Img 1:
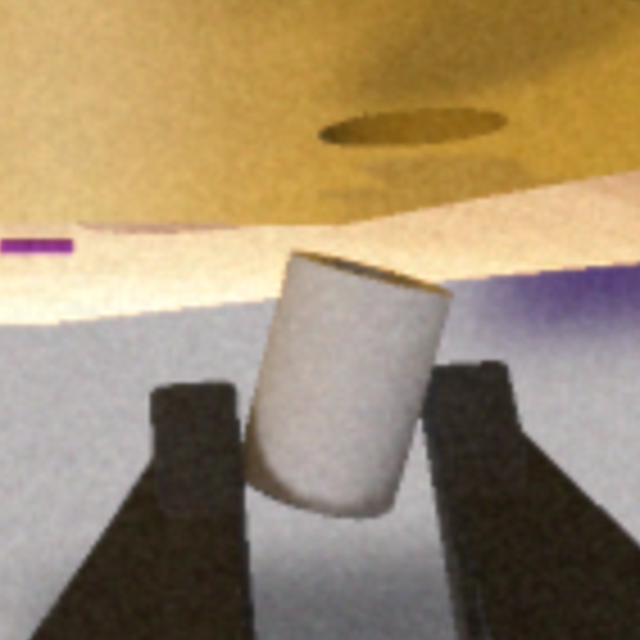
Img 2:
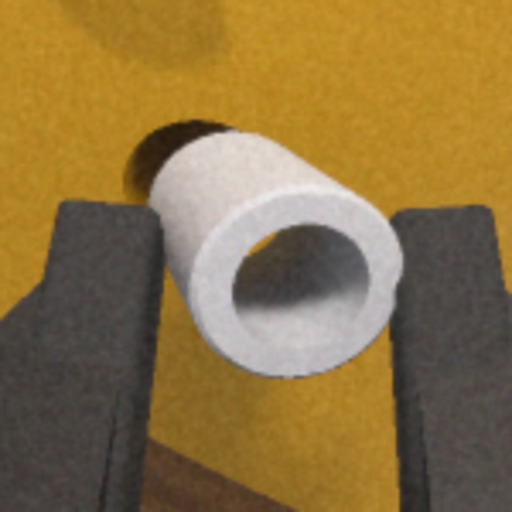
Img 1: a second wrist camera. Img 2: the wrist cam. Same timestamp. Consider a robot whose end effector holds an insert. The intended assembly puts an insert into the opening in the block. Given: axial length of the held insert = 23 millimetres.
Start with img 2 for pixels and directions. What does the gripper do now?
Swing the insert's back end 15° left and 15° to the far side, pivoting on its leading end. Shift the insert 3 mm left and 5 mm to the far side. Then slide it straight in.
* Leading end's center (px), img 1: [371, 271]
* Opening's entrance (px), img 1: [413, 129]
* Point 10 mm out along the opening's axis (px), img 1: [422, 233]
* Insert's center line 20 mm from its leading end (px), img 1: [319, 466]
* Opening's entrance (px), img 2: [201, 191]
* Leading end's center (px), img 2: [231, 210]
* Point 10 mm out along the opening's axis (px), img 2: [190, 231]
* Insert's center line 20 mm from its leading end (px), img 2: [292, 276]
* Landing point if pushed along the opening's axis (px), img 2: [241, 159]
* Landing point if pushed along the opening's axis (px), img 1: [361, 140]

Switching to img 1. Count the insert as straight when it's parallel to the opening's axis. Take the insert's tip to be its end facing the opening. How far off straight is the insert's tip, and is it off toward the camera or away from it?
9°, toward the camera

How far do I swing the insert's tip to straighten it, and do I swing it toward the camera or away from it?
9°, away from the camera
